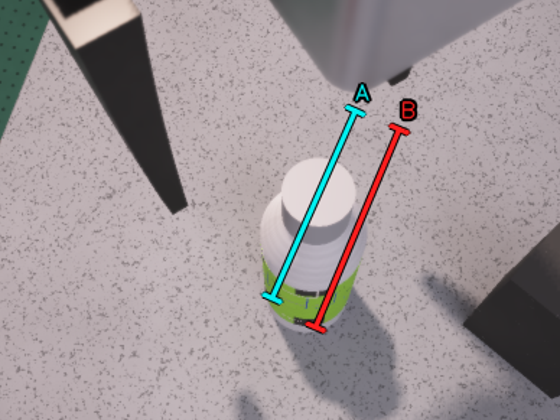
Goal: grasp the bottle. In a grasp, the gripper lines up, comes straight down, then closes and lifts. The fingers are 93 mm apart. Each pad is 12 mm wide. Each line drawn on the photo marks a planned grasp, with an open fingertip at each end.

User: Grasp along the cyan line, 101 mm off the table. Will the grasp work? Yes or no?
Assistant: Yes
